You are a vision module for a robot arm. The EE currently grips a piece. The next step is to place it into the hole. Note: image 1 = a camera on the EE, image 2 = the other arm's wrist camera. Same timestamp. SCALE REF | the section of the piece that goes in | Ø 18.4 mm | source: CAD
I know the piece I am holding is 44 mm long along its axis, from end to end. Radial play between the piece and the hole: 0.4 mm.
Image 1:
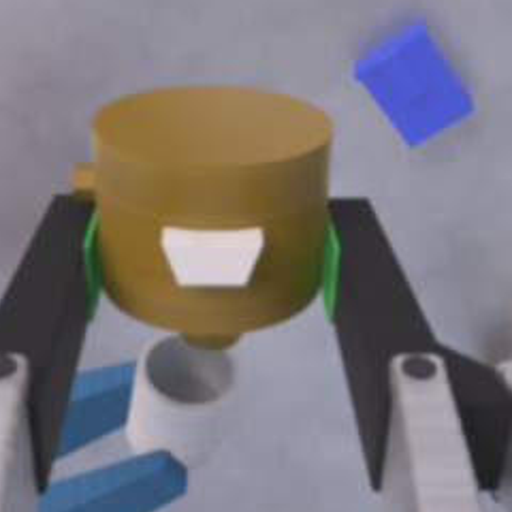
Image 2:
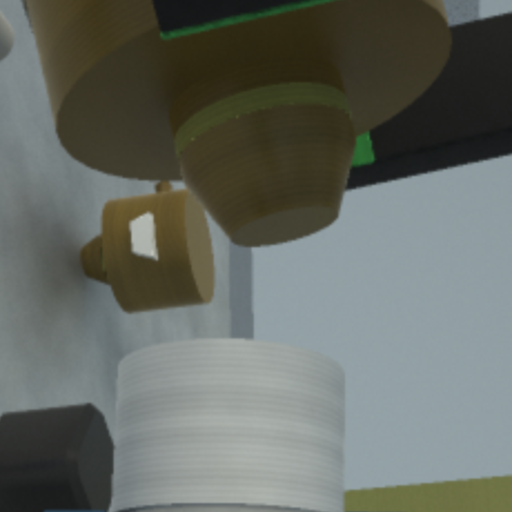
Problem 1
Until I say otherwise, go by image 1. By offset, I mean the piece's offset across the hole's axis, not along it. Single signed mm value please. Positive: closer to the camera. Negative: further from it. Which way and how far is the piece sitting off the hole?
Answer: 5
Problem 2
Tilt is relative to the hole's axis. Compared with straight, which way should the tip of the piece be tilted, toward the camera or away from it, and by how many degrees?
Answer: Away from the camera, 13°
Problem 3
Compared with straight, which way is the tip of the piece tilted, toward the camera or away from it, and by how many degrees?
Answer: Toward the camera, 13°
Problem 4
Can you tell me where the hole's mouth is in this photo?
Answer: (189, 368)
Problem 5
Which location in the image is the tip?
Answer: (211, 334)
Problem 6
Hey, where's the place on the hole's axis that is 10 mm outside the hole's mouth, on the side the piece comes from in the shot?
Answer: (196, 336)
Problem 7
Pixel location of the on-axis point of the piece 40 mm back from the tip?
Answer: (213, 142)
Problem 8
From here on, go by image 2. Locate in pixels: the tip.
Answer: (284, 227)
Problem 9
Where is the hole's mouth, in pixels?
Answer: (232, 374)
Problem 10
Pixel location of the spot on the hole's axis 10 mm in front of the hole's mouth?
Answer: (234, 278)
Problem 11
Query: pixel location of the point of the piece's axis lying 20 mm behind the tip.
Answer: (241, 40)
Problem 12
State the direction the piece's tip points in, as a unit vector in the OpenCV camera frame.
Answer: [0.23, 0.97, -0.01]
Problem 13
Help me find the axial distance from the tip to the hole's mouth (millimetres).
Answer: 17 mm
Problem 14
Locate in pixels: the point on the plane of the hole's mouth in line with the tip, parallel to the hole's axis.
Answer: (282, 381)
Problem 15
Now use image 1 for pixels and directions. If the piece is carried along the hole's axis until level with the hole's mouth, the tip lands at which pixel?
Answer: (199, 387)
